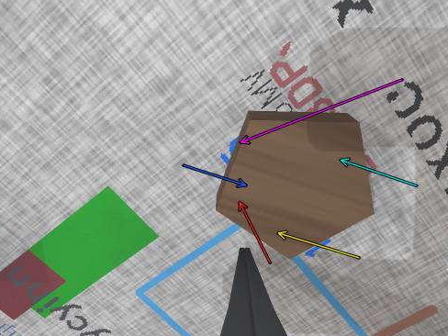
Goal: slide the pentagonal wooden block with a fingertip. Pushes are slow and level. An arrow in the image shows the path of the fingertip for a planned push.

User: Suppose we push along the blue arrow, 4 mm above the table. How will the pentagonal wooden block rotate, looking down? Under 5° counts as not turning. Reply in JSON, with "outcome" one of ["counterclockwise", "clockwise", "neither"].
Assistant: {"outcome": "counterclockwise"}
